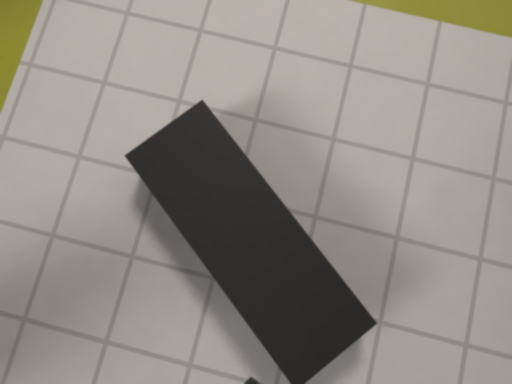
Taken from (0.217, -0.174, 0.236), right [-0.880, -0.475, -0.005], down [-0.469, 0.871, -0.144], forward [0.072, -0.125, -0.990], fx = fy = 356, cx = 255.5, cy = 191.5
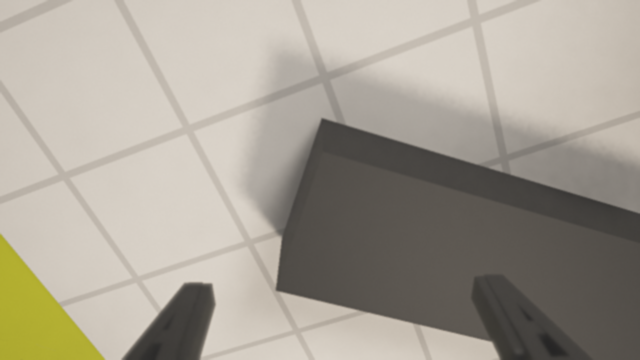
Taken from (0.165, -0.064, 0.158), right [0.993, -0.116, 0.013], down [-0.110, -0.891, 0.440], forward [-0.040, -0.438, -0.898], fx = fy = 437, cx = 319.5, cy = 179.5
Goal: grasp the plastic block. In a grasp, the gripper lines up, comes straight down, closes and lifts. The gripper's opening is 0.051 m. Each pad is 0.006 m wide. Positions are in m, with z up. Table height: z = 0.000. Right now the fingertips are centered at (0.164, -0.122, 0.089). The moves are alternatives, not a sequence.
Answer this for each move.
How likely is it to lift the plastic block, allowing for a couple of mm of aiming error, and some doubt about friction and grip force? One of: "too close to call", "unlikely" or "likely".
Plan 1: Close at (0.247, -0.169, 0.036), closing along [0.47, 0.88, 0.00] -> unlikely
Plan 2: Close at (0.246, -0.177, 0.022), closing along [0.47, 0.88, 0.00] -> unlikely
